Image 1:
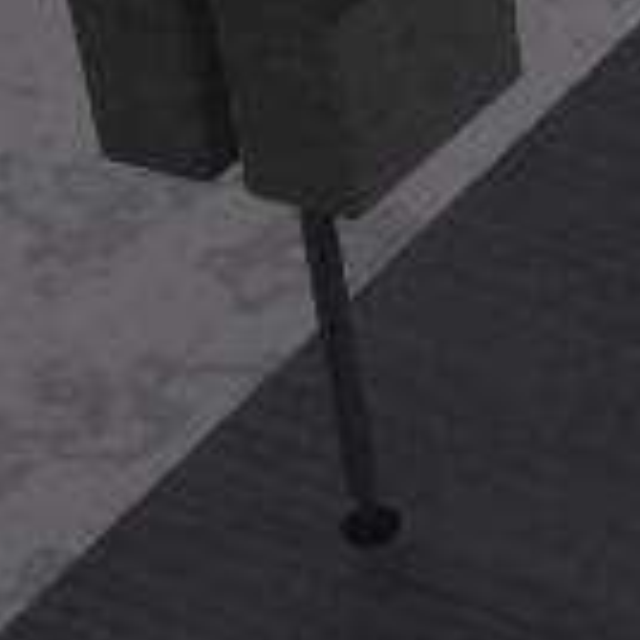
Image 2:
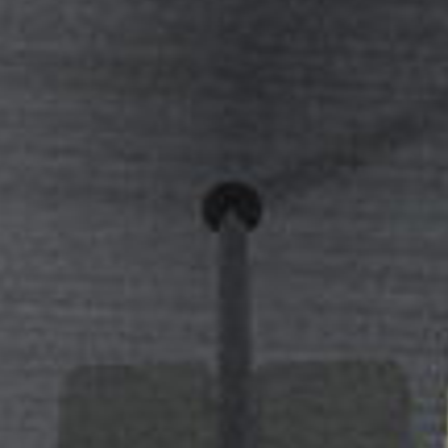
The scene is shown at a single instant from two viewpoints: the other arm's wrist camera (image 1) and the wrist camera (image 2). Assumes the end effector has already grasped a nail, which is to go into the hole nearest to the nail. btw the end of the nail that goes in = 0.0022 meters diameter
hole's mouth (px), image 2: (232, 209)
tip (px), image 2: (232, 210)
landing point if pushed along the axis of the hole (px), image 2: (232, 209)
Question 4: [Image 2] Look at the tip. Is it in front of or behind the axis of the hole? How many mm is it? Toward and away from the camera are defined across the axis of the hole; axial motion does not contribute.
0 mm
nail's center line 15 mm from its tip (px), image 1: (338, 341)
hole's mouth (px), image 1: (370, 525)
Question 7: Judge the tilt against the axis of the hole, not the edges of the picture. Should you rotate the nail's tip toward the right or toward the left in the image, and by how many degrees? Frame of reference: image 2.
Toward the right, 2°
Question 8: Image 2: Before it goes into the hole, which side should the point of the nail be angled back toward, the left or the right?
It should be angled back toward the right.
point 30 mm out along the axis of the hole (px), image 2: (223, 425)
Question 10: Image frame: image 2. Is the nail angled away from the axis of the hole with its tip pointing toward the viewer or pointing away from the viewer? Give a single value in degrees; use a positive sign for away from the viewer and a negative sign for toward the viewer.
-6
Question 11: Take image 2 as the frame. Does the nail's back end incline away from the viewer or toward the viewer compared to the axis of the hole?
away
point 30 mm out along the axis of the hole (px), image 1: (285, 173)
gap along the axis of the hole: 0 mm
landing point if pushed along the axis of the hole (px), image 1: (370, 525)
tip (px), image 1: (370, 524)
